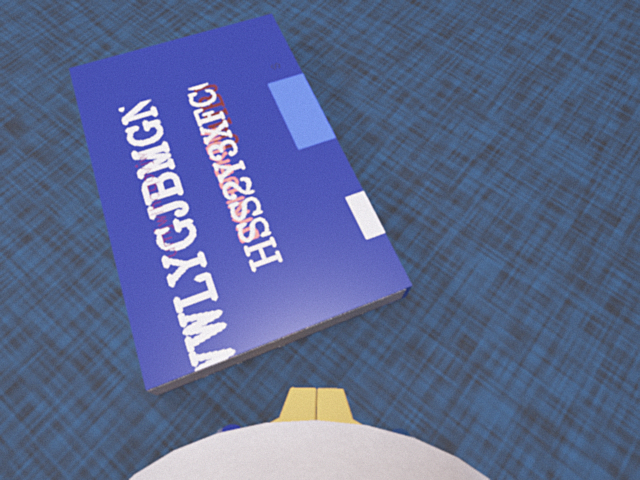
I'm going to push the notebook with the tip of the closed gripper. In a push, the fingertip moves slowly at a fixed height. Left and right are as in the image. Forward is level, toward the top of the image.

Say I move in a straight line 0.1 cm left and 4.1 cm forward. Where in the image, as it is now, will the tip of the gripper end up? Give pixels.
(313, 276)

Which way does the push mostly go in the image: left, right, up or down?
up

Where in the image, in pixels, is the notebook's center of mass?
(224, 173)

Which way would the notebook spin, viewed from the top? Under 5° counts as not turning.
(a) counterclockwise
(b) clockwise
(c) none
a
